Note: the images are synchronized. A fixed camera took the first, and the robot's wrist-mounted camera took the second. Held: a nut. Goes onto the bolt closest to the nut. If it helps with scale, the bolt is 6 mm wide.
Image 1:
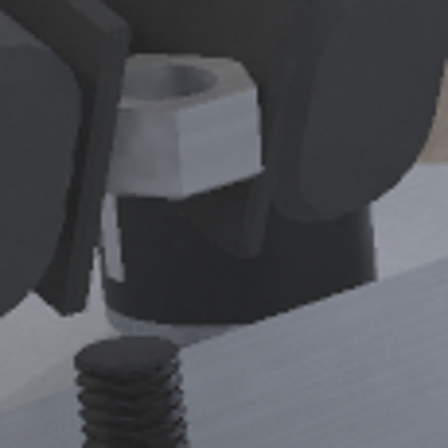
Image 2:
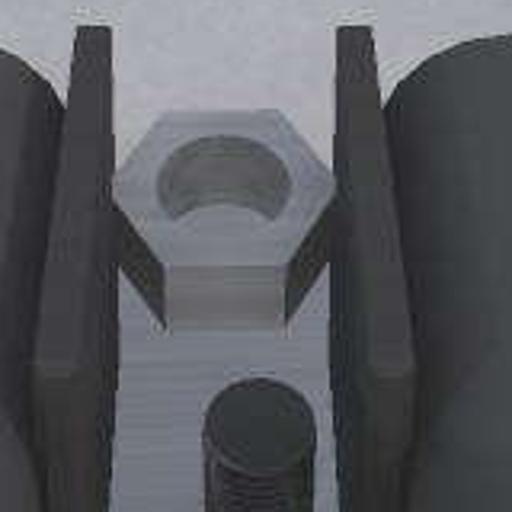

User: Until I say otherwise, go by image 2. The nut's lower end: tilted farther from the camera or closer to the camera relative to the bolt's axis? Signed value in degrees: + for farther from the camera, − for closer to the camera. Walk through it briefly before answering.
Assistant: Lower end at (223, 254)
10 mm back along its center line: (222, 114)
If it were straight, that would be at (221, 124)
The difference has a component of 10.7 px farther from the camera
At about 17.21 px/mm, that's 10.7 / 17.21 = 0.6 mm
Its top leans asin(0.6 / 10) = 3° that way, so its lower end points closer to the camera
Final answer: -3
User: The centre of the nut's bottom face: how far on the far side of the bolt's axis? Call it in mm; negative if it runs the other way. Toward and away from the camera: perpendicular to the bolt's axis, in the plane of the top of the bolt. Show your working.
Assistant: Image 2: lower end at (223, 254), bolt at (259, 423)
Image 1: lower end at (165, 169), bolt at (125, 350)
Let g be the gap along the axis, d the offset away from image 2's camera, and s the offset to the right in image 2
s ≈ -1.8 mm
In image 2 it looks 8.1 mm out along the axis: 0.52 g + 0.85 d + 0.01 s = 8.1
In image 1 it looks 9.8 mm out along the axis: 0.95 g - 0.25 d - 0.18 s = 9.8
Solving: g = 10.8 mm, d = 3.0 mm
Final answer: 3.0
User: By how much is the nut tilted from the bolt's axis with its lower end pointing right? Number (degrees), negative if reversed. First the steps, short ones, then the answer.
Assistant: Lower end at (223, 254)
10 mm back along its center line: (222, 114)
If it were straight, that would be at (221, 124)
The difference has a component of 1.9 px right
At about 22.14 px/mm, that's 1.9 / 22.14 = 0.1 mm
Its top leans asin(0.1 / 10) = 1° that way, so its lower end points left
Final answer: -1
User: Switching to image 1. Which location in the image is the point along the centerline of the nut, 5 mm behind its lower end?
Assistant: (159, 83)
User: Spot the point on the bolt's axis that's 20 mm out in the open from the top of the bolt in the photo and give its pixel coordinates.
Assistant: (87, 6)
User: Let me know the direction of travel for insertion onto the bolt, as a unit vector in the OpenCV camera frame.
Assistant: [0.03, 0.94, 0.33]
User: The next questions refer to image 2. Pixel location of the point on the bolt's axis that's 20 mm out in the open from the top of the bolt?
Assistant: (261, 187)
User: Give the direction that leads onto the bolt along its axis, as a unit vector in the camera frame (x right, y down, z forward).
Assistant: [0.01, 0.64, 0.77]
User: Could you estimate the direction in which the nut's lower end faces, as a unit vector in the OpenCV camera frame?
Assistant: [0.00, 0.68, 0.73]
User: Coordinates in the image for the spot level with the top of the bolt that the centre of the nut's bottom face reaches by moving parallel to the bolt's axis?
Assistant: (224, 374)
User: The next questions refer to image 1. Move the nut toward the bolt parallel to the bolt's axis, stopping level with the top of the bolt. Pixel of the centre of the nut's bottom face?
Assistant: (185, 352)
